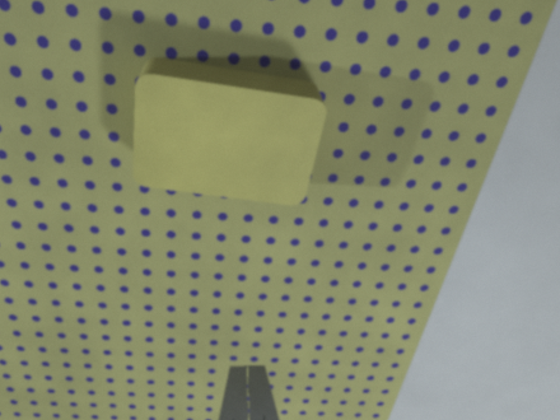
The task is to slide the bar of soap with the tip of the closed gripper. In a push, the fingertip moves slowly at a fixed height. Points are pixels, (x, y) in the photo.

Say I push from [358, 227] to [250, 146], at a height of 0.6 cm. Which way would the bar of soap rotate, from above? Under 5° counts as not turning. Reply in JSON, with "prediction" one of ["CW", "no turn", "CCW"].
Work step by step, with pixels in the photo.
In the photo, it goes mostly left.
The center of mass is at [226, 134]. Projected to the push's height, it's at [226, 128].
The push's line passes through the center of mass.
Pushing left, through the center of mass, slides it with almost no turn.
Answer: {"prediction": "no turn"}
